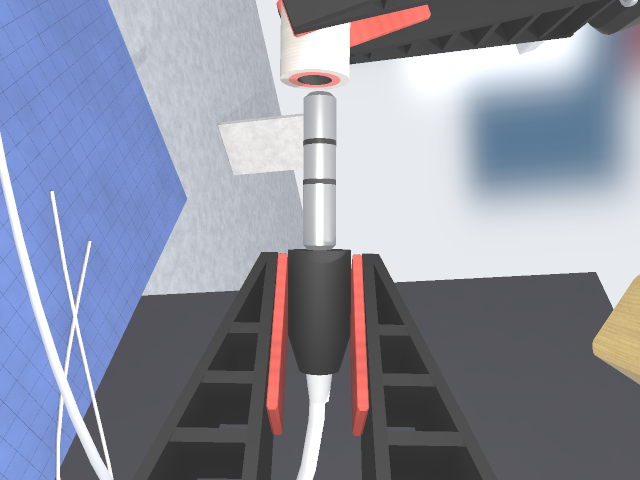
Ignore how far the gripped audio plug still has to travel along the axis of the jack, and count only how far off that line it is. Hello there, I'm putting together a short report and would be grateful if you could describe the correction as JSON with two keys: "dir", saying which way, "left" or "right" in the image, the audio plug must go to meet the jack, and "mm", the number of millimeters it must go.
{"dir": "left", "mm": 1}
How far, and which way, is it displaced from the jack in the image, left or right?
1 mm right
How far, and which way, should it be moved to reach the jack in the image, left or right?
1 mm left
